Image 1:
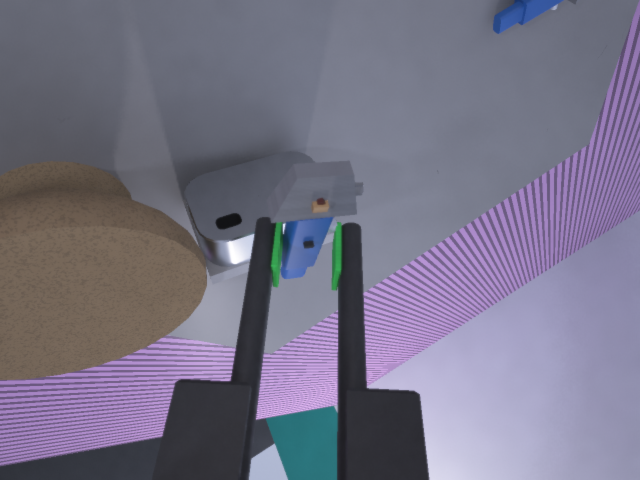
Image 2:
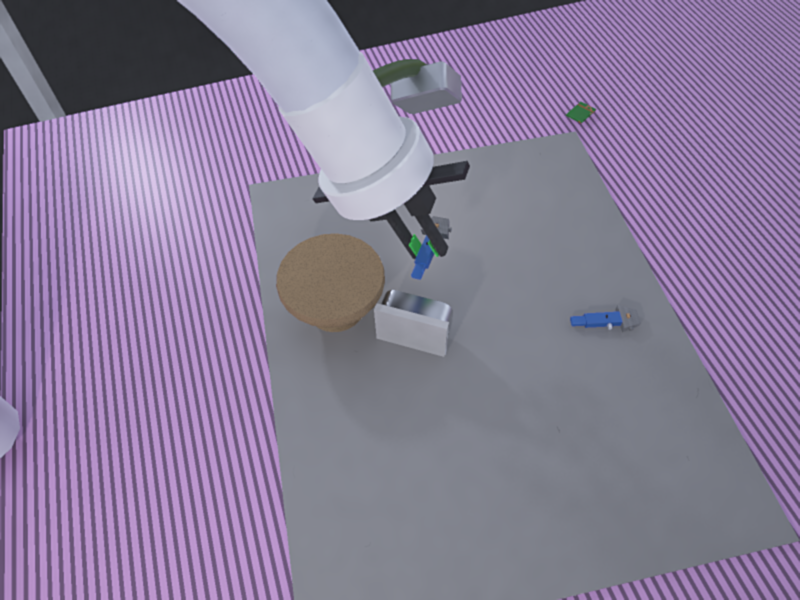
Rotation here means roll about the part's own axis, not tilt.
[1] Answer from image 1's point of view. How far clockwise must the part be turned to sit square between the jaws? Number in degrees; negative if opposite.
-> 16
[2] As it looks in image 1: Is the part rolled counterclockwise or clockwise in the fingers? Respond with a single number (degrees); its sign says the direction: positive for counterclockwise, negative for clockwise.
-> 16
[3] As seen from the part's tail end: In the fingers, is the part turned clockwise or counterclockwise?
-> Counterclockwise
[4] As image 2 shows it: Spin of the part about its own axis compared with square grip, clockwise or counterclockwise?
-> Clockwise
